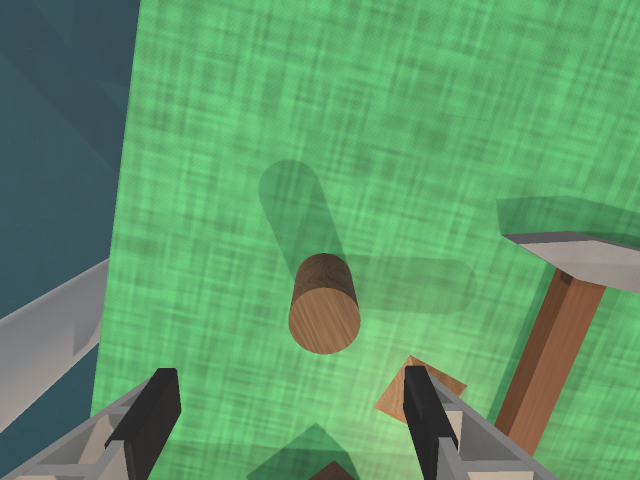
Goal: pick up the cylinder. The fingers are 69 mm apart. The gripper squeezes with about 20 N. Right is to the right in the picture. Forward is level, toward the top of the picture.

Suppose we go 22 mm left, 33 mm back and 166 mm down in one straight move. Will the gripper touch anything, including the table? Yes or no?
Yes
